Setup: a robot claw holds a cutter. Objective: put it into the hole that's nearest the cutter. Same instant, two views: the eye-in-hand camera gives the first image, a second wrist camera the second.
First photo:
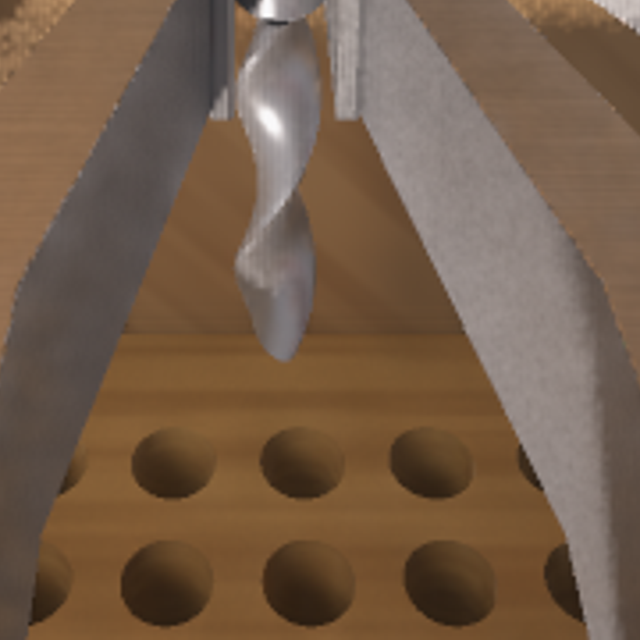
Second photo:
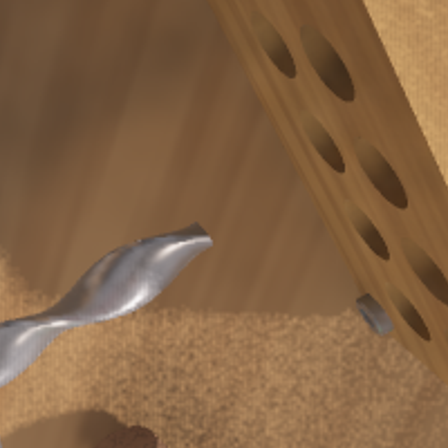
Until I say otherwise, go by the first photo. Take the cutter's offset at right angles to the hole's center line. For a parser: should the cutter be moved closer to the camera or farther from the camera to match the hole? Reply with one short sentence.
It should be moved closer to the camera.
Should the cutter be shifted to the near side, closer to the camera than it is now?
Yes
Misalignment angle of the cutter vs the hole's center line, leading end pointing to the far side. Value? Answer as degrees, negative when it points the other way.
0
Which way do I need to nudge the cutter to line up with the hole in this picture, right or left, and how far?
Right, 3.4 mm
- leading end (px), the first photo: (273,331)
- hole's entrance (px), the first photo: (302,462)
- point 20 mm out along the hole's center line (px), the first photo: (306,319)
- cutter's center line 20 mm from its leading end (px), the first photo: (276,176)
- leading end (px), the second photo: (203,233)
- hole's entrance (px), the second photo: (321,141)
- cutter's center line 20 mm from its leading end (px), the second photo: (71,311)
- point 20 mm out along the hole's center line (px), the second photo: (175,228)
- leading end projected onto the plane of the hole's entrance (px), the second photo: (328,160)
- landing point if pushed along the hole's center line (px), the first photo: (272,452)
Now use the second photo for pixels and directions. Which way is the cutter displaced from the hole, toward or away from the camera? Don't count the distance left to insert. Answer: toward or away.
away
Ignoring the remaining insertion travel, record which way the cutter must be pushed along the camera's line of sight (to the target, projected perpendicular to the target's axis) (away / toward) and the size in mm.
Toward, 2.6 mm
